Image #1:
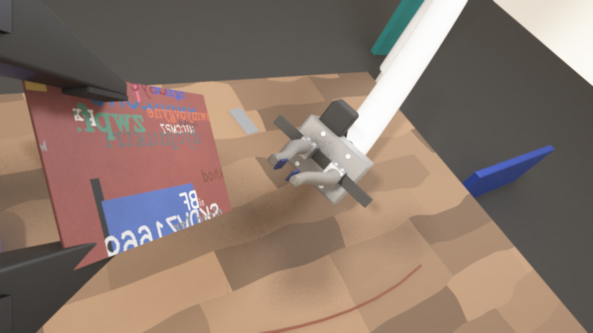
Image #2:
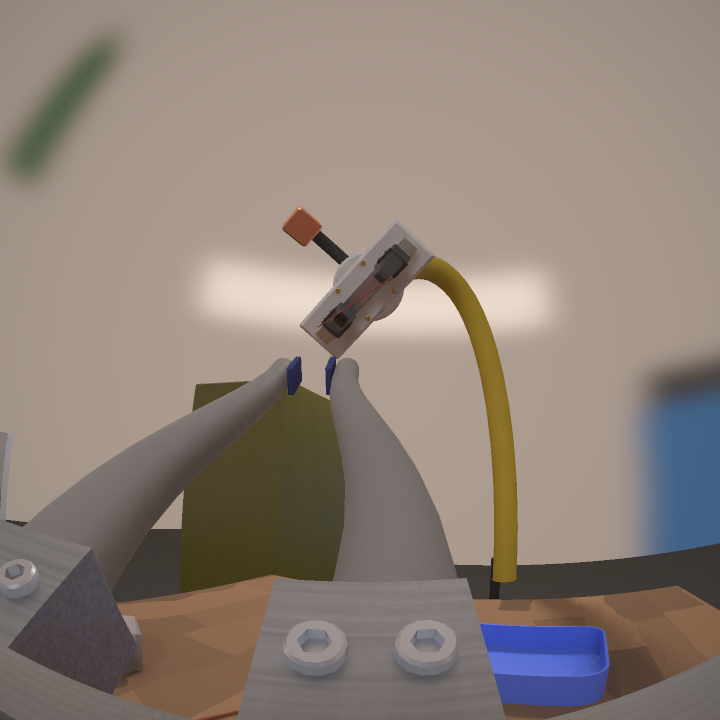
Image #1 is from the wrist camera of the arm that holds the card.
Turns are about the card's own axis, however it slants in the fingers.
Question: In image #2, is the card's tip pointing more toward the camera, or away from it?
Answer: Toward

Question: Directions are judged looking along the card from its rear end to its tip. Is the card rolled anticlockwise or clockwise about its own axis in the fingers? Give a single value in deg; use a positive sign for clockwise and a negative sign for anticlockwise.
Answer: -13

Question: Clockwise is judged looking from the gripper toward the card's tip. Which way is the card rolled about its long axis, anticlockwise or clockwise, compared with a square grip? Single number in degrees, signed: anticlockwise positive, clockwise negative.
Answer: 13

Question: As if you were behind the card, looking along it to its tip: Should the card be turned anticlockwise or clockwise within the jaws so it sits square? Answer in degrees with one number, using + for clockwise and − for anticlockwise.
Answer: 13
